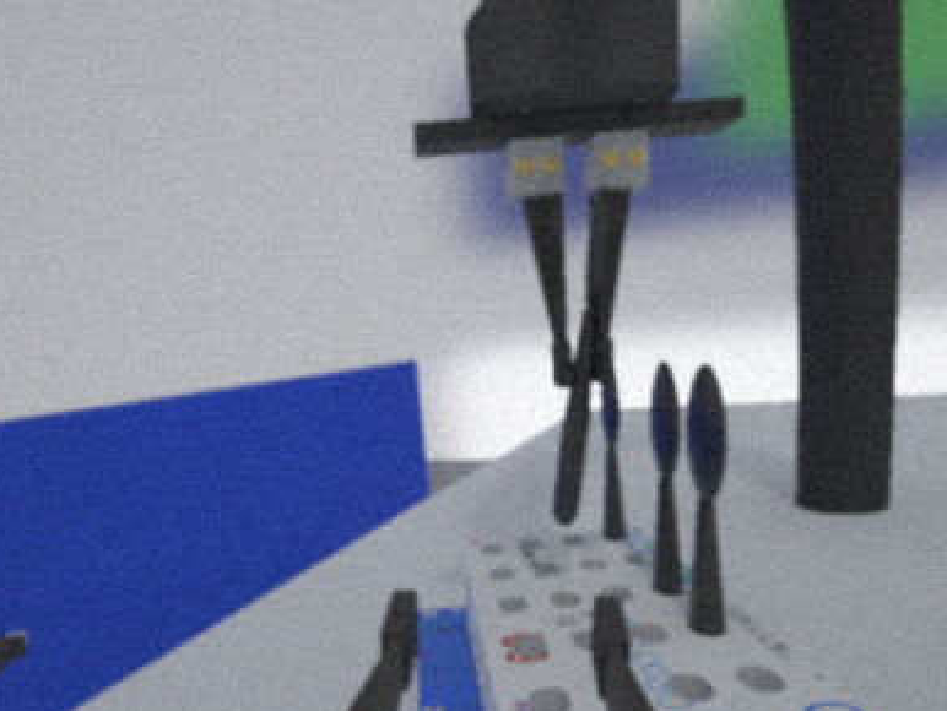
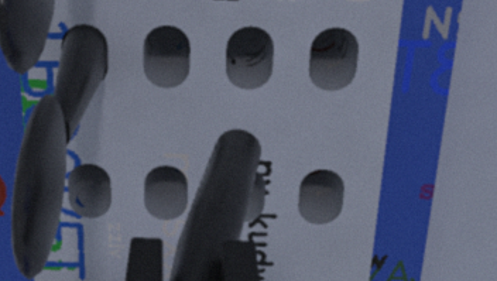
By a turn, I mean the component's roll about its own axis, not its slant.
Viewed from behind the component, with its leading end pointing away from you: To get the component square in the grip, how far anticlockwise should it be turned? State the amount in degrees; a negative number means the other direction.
19.0

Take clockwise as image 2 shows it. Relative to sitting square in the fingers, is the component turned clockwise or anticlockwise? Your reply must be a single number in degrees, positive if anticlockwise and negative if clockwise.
-19.0
